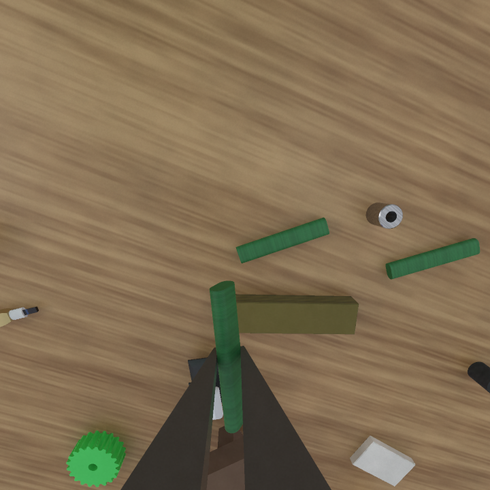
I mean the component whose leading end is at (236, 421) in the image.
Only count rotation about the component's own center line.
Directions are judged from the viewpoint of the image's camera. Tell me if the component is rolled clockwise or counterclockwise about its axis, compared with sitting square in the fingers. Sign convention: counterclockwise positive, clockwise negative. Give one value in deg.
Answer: -32
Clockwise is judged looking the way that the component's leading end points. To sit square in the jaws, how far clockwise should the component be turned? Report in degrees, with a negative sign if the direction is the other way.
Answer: -32
